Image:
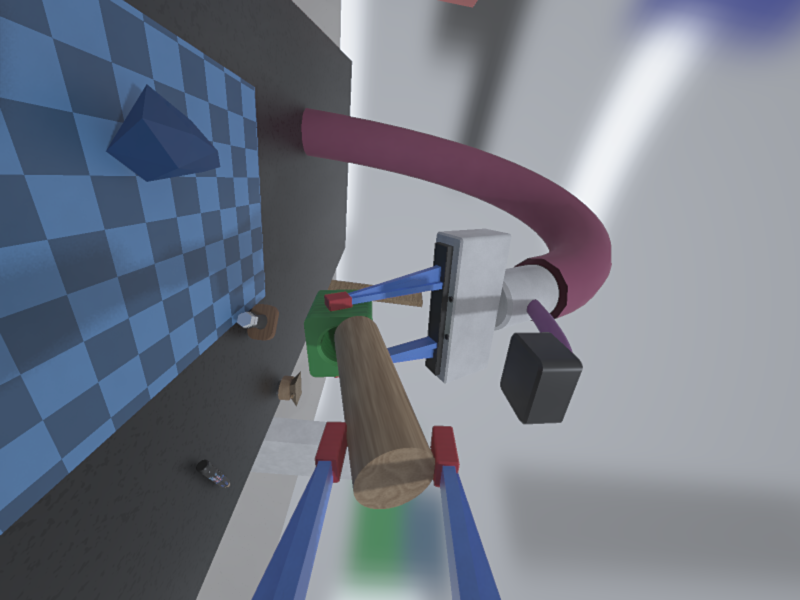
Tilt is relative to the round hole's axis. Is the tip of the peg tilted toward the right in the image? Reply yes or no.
no
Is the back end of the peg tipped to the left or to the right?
right
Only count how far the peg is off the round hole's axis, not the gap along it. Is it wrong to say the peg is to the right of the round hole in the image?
No
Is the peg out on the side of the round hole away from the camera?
No
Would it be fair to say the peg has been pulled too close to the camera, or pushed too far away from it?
pulled
